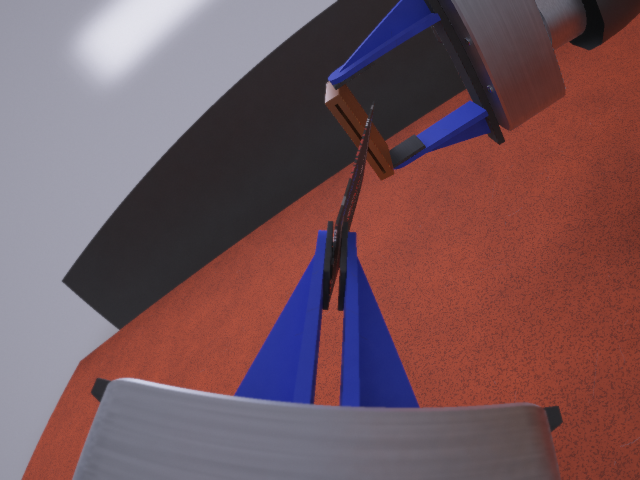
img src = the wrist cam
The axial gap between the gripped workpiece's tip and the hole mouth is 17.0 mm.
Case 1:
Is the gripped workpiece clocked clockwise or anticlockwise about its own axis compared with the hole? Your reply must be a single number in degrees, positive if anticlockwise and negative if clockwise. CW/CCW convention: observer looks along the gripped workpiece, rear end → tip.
-39
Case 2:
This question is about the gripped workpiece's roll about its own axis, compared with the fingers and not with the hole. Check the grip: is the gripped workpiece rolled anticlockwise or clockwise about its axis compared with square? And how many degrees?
Clockwise, 2°
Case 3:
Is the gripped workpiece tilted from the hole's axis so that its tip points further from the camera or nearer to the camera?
Nearer
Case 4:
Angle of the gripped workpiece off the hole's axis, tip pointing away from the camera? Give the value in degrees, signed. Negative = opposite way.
-6
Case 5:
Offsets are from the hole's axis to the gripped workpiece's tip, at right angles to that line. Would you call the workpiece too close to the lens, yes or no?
Yes
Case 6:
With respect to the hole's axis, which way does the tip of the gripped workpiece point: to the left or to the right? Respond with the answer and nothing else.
Right
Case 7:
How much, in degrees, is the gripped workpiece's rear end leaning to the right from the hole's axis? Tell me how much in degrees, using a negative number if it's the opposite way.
-14
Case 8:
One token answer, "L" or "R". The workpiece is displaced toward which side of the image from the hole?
R
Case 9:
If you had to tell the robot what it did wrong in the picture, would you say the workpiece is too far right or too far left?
I'd say it's too far right.
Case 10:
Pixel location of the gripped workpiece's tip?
(367, 143)
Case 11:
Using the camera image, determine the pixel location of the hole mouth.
(362, 140)
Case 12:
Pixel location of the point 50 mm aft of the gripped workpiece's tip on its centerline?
(350, 206)
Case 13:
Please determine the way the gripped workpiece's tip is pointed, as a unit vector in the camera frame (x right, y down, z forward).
[0.25, -0.75, 0.61]
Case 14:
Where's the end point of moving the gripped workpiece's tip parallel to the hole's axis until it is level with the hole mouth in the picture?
(365, 130)
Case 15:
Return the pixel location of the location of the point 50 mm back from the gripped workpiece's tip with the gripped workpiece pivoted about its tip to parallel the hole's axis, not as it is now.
(375, 196)
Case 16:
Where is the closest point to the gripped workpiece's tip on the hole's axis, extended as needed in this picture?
(363, 154)
